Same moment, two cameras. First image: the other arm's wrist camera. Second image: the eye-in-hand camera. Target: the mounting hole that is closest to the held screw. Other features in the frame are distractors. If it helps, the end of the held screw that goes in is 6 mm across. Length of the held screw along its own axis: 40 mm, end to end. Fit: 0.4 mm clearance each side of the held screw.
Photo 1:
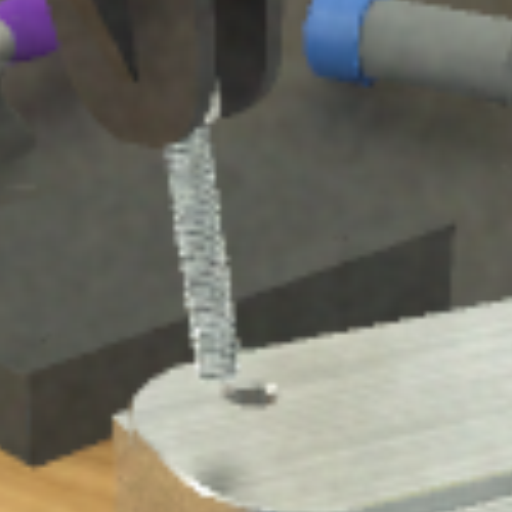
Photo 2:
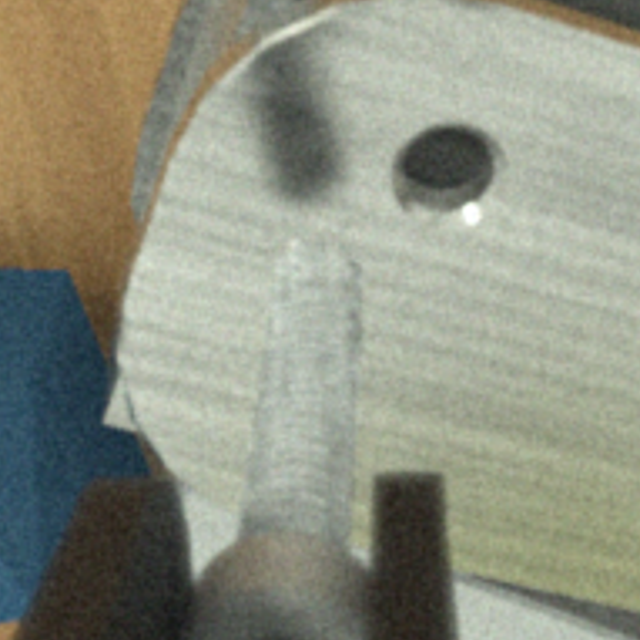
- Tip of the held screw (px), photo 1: (219, 374)
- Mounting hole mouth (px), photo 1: (251, 393)
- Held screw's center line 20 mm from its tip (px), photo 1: (199, 234)
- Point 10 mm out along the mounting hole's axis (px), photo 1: (252, 327)
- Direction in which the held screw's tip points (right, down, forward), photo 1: [0.06, 0.81, 0.59]
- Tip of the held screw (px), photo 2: (319, 274)
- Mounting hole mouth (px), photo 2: (449, 176)
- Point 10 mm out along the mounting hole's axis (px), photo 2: (468, 247)
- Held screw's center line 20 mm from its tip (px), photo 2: (304, 434)
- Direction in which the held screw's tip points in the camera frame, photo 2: [0.01, -0.45, 0.89]
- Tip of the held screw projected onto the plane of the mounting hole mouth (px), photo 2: (313, 221)
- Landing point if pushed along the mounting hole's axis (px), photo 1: (219, 423)
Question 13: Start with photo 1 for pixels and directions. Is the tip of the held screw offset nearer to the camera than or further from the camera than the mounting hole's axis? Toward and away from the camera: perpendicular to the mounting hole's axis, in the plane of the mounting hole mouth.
Nearer
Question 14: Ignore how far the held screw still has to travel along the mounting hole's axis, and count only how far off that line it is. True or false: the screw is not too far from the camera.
True
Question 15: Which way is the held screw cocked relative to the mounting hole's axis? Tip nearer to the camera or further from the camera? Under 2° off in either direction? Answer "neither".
neither
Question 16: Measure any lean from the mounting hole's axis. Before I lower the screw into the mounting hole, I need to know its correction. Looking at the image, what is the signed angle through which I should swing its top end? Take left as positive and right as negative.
-7°
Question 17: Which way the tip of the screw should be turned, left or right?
It should be turned to the left.
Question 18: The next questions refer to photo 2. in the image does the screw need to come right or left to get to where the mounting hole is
right
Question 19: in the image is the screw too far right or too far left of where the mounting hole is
too far left
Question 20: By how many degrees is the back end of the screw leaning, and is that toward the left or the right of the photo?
5°, toward the left.
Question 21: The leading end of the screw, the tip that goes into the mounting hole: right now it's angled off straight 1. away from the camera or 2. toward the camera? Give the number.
1
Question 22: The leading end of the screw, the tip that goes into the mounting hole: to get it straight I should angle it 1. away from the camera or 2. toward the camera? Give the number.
2
